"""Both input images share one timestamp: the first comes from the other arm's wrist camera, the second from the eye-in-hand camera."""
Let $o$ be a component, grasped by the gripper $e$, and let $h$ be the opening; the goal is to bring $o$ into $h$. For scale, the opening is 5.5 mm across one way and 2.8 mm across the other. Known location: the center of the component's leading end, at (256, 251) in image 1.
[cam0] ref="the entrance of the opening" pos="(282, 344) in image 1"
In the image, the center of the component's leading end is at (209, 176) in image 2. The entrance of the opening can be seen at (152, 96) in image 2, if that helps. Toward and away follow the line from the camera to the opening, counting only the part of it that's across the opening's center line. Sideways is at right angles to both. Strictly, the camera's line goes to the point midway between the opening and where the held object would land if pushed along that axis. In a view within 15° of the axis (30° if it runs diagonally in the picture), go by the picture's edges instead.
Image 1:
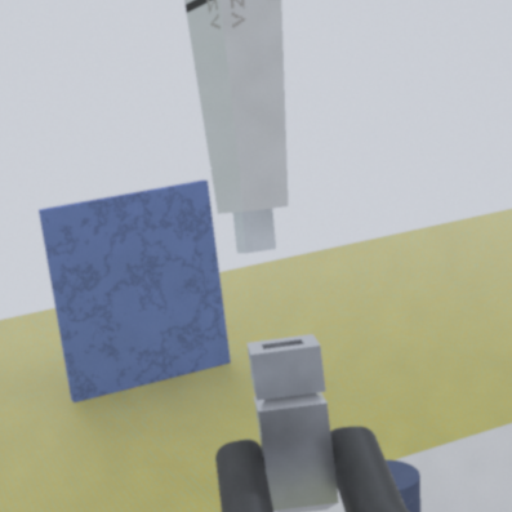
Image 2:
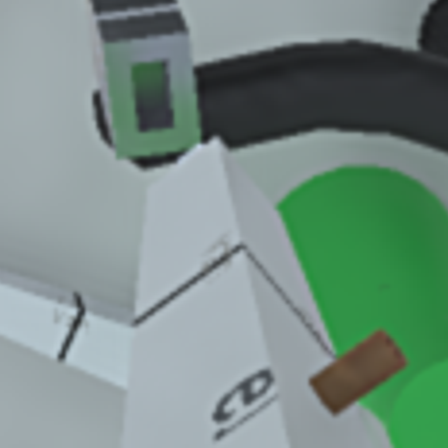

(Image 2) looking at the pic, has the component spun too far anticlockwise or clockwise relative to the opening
anticlockwise
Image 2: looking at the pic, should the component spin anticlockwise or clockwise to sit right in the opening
clockwise
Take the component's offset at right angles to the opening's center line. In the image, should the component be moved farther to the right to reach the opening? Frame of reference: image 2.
No
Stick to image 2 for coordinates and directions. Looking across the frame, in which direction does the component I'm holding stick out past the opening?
To the right.
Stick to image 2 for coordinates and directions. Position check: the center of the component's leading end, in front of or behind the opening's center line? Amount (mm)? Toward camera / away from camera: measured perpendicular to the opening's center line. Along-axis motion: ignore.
3 mm behind
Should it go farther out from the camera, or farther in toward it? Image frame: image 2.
Farther in toward the camera, 3 mm.
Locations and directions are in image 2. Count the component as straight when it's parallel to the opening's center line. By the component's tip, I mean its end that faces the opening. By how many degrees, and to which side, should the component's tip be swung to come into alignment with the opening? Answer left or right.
3 degrees, left
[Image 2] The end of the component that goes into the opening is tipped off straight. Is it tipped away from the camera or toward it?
away
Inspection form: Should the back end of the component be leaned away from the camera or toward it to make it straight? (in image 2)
The back end should be leaned 3° away from the camera.
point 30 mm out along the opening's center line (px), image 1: (254, 123)
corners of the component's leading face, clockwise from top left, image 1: (236, 253), (266, 249), (276, 249), (246, 253)
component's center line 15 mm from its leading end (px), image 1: (245, 136)
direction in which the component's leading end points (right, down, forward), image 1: [0.11, 0.99, 0.10]
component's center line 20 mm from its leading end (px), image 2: (225, 273)
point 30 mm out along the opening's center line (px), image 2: (197, 236)
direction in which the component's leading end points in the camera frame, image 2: [0.09, -0.28, 0.96]
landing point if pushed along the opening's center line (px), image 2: (188, 117)
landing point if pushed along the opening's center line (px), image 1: (269, 350)
